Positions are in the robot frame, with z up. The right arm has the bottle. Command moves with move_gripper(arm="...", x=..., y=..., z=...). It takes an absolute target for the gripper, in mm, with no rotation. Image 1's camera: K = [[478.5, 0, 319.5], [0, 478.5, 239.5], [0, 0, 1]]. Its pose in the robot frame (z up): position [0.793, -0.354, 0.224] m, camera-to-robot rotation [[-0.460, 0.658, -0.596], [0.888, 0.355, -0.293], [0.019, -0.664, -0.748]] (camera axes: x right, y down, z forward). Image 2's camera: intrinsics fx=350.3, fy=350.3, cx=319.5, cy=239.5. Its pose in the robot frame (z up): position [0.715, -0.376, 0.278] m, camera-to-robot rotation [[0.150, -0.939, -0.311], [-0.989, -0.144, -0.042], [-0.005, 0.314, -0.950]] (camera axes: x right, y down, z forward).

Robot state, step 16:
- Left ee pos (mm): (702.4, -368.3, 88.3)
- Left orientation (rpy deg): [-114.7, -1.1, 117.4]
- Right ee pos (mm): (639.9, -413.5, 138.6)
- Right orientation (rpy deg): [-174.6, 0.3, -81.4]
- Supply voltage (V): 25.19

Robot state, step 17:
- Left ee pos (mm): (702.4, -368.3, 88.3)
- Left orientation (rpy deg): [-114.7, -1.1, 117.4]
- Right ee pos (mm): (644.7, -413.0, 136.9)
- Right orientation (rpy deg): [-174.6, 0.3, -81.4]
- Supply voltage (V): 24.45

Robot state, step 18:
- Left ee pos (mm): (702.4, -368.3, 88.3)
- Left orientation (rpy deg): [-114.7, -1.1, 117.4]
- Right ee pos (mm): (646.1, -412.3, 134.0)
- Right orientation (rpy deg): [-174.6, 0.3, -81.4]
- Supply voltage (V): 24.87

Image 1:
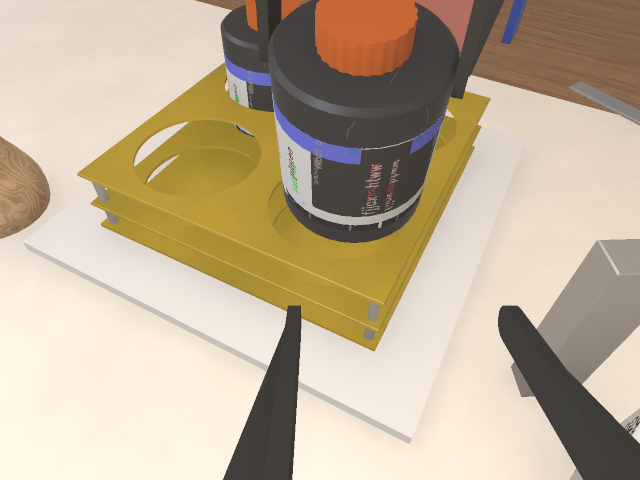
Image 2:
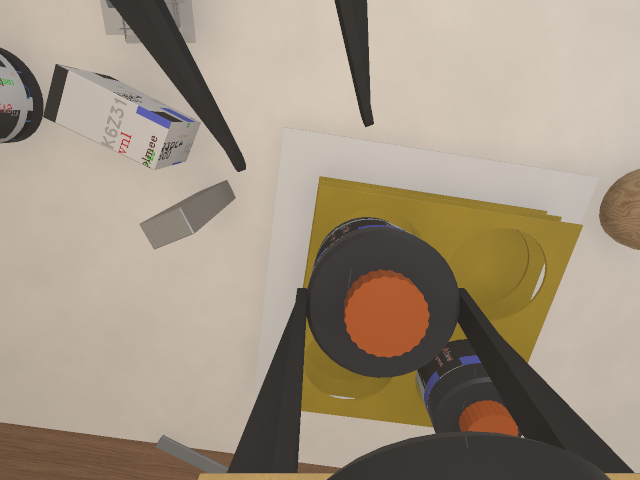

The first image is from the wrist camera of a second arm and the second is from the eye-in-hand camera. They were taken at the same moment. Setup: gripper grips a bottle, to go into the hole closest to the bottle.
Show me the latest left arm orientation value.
[-114.7, -1.1, 117.4]
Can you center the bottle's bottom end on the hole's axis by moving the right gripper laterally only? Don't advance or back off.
move_gripper(arm="right", x=647.4, y=-418.4, z=134.0)
